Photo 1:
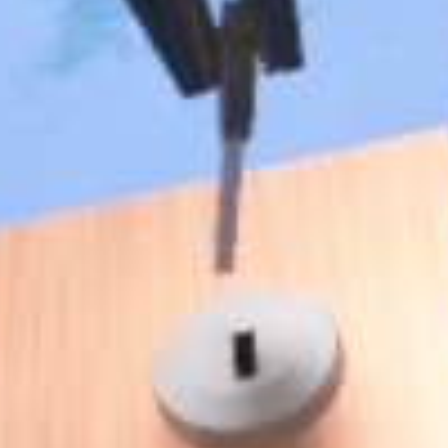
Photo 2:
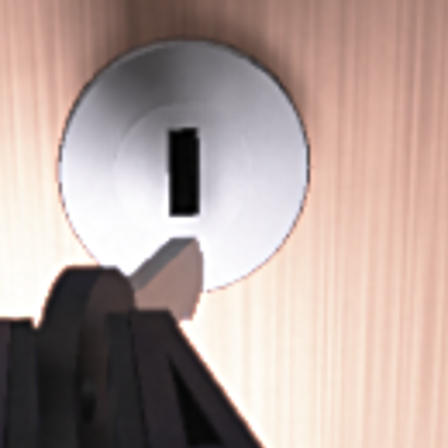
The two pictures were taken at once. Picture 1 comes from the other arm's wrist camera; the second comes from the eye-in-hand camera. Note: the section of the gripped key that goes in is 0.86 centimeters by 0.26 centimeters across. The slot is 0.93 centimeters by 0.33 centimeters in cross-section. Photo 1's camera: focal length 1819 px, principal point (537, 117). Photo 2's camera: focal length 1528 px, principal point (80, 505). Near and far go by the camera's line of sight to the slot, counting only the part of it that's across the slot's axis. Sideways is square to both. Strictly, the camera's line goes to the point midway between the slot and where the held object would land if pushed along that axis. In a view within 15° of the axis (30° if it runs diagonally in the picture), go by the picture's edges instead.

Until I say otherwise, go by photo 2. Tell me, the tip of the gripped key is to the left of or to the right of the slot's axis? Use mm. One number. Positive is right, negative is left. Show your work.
Tip at (192, 270), slot at (183, 172)
Gap along the axis ≈ 9.6 mm
Pushed straight in, it lands at (189, 247)
Its miss has a component of 7.9 px right
Scale that way ≈ 9.38 px/mm
Offset = 7.9 / 9.38 = 0.8 mm
=> 0.8

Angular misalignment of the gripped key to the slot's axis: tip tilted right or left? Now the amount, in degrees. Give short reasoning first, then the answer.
Tip at (192, 270)
30 mm back along its center line: (104, 360)
If it were straight, that would be at (206, 361)
The difference has a component of 101.9 px left
At about 11.84 px/mm, that's 101.9 / 11.84 = 8.6 mm
Its back end leans asin(8.6 / 30) = 17° that way, so its tip points right
=> Right, 17°

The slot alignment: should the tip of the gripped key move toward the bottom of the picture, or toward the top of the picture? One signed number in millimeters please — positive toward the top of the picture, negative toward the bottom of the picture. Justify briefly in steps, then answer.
Tip at (192, 270), slot at (183, 172)
Gap along the axis ≈ 9.6 mm
Pushed straight in, it lands at (189, 247)
Its miss has a component of 74.8 px toward the bottom of the picture
Scale that way ≈ 9.32 px/mm
Offset = 74.8 / 9.32 = 8.0 mm
=> 8.0

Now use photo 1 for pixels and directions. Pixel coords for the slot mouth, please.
(244, 355)

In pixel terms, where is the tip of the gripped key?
(221, 268)

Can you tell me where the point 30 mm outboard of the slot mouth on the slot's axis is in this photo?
(191, 198)

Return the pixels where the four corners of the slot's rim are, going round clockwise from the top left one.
(231, 334), (254, 328), (258, 376), (235, 381)

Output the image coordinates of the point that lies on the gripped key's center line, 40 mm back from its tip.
(238, 34)

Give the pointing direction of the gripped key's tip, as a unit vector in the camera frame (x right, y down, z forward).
[-0.16, 0.79, 0.59]

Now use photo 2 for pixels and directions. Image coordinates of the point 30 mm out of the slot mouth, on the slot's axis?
(194, 239)

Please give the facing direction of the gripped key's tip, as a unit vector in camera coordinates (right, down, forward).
[0.31, -0.39, 0.87]

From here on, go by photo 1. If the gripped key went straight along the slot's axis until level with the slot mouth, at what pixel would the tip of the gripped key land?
(237, 315)

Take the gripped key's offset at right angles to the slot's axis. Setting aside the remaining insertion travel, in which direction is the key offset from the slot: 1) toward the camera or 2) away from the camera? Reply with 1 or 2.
2

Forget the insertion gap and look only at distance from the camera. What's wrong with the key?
Too far from the camera.
